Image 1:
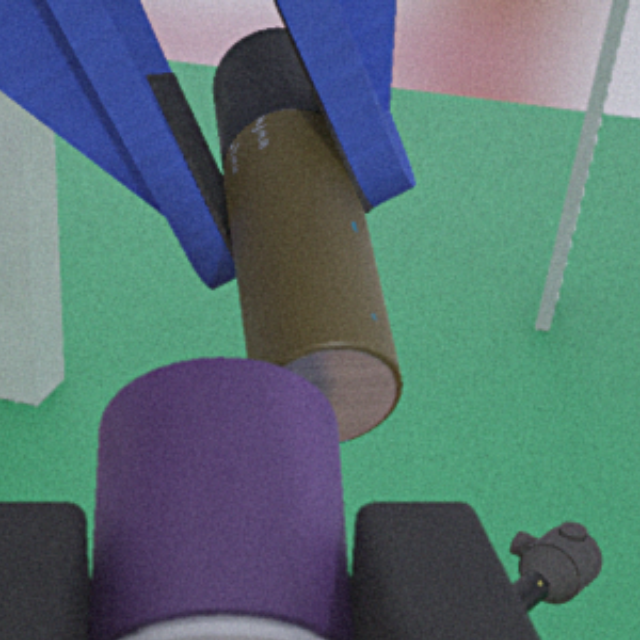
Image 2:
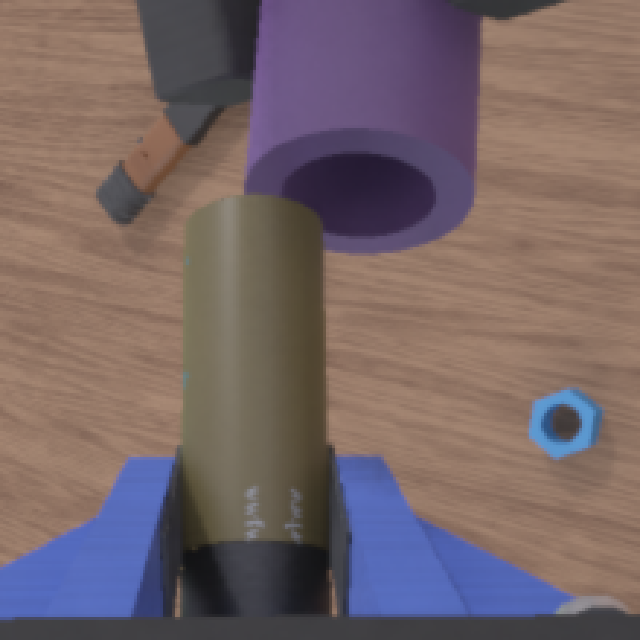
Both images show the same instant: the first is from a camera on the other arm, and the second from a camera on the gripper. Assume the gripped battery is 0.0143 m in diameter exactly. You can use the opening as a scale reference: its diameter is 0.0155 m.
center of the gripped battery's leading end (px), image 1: (328, 400)
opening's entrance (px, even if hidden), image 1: (218, 438)
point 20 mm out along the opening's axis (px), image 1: (216, 285)
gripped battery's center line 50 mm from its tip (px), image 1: (272, 83)
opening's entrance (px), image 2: (358, 197)
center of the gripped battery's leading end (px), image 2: (253, 228)
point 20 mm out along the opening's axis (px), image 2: (345, 385)
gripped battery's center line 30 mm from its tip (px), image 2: (255, 511)
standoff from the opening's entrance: 2 mm
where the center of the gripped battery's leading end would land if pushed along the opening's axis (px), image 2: (255, 207)
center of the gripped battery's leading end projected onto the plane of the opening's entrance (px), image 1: (329, 420)
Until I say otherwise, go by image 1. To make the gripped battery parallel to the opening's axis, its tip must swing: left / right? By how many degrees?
left, 4°
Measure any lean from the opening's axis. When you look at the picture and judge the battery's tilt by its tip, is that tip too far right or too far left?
The tip is too far right.
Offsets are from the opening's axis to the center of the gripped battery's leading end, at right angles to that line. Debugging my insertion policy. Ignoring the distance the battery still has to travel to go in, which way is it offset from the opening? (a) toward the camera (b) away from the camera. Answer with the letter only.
a
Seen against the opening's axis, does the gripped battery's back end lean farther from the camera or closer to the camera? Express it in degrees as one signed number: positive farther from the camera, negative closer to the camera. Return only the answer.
2
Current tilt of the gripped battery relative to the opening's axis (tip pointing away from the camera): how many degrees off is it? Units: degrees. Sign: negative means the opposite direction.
-2
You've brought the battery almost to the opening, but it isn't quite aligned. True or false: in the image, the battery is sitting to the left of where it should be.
False
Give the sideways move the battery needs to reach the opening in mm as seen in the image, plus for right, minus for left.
-11 mm
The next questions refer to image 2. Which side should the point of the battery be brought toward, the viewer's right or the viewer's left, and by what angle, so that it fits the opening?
The viewer's right, 5°
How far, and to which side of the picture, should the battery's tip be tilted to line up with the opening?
5° to the right
